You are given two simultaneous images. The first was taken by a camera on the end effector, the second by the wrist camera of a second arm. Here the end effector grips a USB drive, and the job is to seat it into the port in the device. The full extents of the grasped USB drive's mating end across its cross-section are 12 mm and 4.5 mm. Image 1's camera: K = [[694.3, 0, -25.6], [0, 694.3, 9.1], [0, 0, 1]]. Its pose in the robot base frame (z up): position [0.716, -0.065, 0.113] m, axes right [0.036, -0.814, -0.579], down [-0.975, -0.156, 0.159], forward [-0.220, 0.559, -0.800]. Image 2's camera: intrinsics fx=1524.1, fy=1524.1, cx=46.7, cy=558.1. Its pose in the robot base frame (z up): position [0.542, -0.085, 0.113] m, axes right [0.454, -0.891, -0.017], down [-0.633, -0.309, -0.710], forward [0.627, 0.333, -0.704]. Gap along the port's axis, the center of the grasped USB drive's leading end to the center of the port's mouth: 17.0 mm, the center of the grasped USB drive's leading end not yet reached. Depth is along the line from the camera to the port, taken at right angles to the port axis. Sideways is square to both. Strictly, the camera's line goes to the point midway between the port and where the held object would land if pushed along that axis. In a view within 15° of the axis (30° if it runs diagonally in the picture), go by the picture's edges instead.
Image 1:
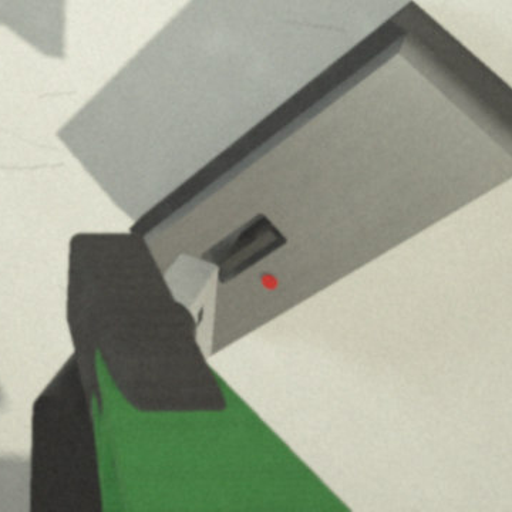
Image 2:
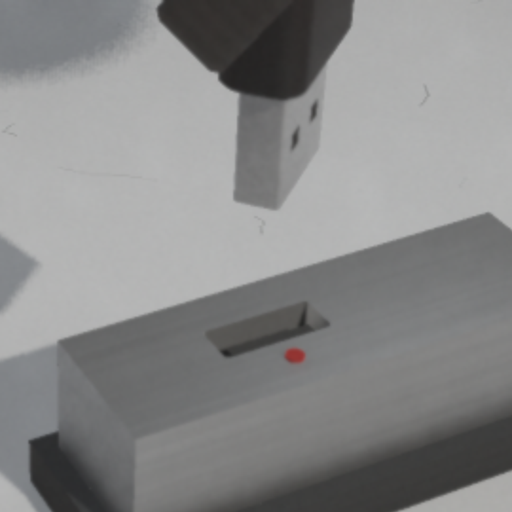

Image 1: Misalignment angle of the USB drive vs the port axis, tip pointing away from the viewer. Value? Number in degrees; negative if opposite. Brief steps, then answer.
If it were straight, the USB drive would be seen about 36° from end-on
It's seen about 37° from end-on
Its tail end leans 37 - 36 = 1° away from the viewer, so its tip points toward the viewer
Final answer: -1

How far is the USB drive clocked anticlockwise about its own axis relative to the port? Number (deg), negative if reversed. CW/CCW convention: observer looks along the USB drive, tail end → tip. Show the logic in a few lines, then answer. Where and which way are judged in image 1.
Across its tip, its midline runs from [177, 296] to [215, 310]
Matched to the port, that would run from [182, 287] to [209, 319]
So it's rolled about 40° anticlockwise
Final answer: +40
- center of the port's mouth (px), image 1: [241, 249]
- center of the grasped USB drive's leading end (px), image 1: [196, 303]
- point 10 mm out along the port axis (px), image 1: [220, 283]
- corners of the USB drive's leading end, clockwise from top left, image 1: [181, 251], [219, 264], [211, 354], [174, 339]
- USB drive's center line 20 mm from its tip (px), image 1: [125, 407]
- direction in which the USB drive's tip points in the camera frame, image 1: [0.59, -0.17, 0.78]
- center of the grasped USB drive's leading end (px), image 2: [276, 175]
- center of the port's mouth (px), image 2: [267, 329]
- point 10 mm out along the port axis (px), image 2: [276, 244]
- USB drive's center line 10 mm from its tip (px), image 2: [284, 76]
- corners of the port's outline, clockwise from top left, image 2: [202, 332], [306, 300], [332, 325], [226, 358]
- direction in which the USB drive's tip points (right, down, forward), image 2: [0.04, 0.70, 0.71]
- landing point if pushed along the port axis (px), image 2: [262, 323]
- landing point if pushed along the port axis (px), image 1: [235, 242]

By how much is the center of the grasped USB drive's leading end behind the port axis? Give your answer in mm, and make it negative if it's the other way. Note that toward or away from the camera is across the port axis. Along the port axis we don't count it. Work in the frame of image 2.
+0.9

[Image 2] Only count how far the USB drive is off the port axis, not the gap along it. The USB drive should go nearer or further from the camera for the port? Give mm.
Nearer, 0.9 mm.
